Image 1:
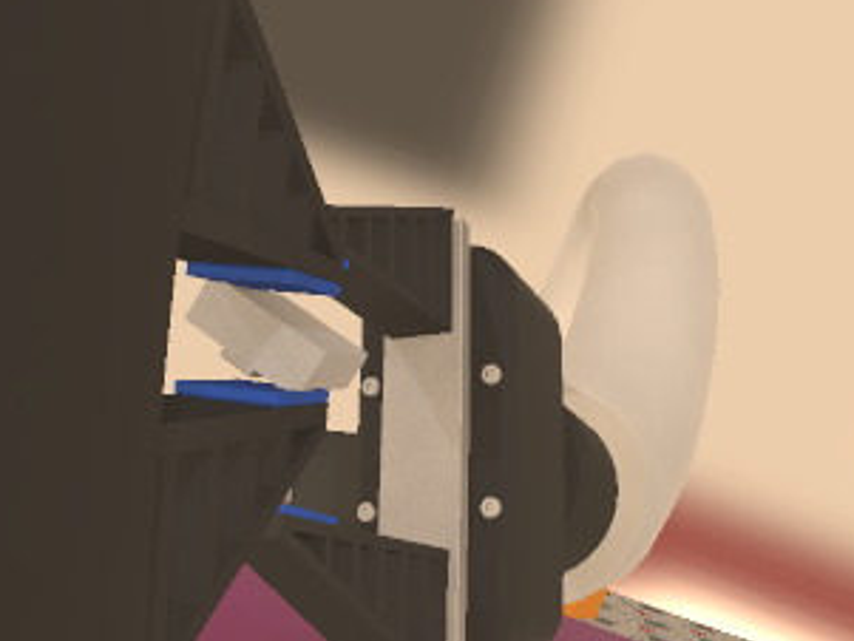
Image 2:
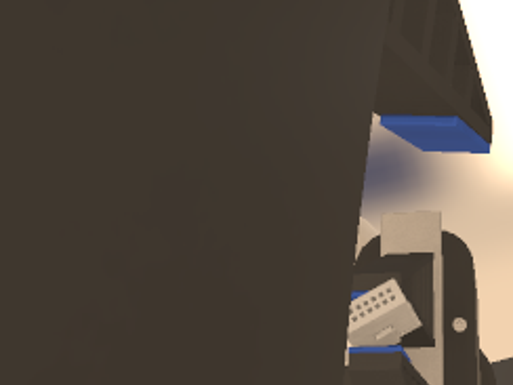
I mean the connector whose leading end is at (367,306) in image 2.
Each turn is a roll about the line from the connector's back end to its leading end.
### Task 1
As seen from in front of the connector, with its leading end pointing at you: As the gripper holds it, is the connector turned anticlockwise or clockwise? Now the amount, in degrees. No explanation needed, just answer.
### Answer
anticlockwise, 28°
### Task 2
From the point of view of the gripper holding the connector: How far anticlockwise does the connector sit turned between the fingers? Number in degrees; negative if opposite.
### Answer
-28
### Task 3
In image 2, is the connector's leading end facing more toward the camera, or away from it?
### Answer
toward
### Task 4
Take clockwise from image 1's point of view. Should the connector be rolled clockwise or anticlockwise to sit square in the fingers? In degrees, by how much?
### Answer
anticlockwise, 28°
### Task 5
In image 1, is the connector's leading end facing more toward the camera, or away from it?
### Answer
away
